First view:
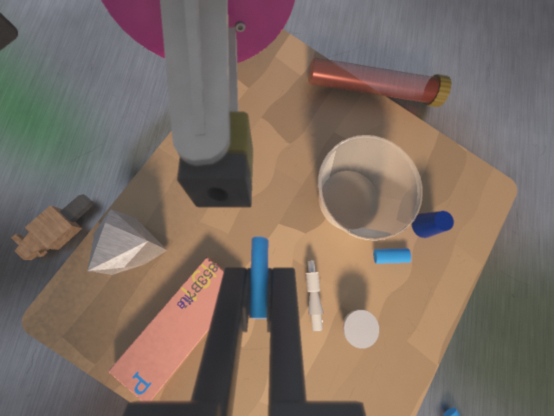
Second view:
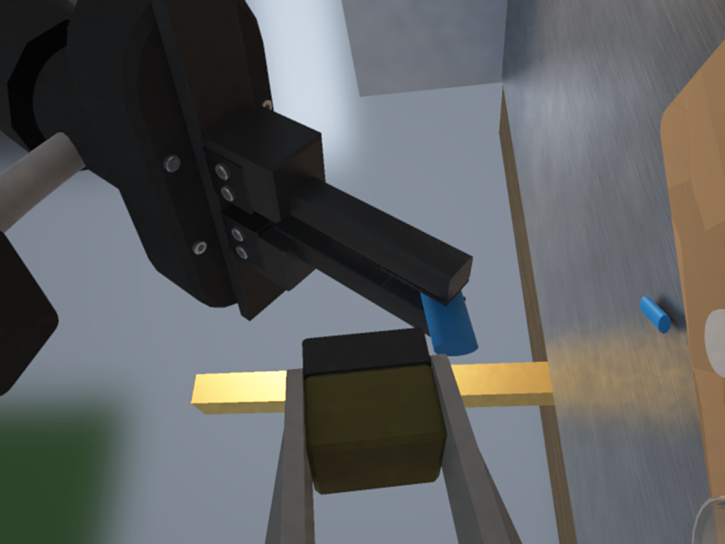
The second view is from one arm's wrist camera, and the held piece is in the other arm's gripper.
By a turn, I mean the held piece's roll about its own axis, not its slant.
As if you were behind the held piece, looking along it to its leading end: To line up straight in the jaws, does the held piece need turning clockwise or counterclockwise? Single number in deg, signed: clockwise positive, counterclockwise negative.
+6
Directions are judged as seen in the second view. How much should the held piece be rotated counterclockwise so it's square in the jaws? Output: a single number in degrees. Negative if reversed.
+6
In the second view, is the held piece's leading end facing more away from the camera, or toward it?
toward
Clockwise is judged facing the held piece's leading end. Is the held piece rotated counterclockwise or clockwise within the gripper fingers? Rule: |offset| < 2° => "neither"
clockwise
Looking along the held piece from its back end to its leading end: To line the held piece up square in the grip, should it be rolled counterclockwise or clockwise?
clockwise
